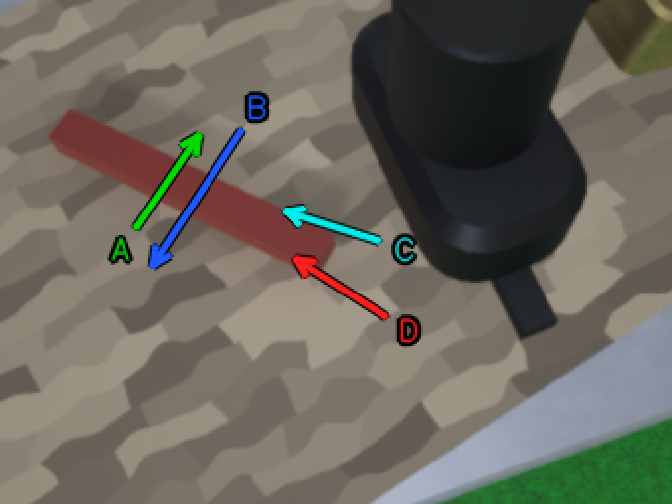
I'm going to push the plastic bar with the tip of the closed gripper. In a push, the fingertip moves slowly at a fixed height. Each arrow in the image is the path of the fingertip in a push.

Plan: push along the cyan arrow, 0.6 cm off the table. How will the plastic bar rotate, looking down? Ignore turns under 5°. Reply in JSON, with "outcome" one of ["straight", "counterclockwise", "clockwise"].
{"outcome": "straight"}
